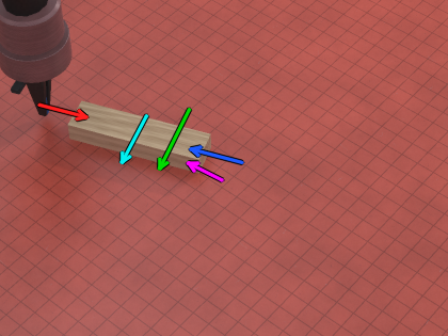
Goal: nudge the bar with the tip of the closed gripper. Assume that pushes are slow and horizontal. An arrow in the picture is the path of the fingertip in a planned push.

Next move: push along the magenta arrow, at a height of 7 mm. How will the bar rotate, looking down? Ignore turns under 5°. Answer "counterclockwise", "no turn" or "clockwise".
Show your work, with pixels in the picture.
The push goes from [222, 180] to [188, 163].
In the picture, it goes mostly left.
The center of mass is at [139, 136].
The push's line passes through the center of mass.
Pushing left, through the center of mass, slides it with almost no turn.
Answer: no turn
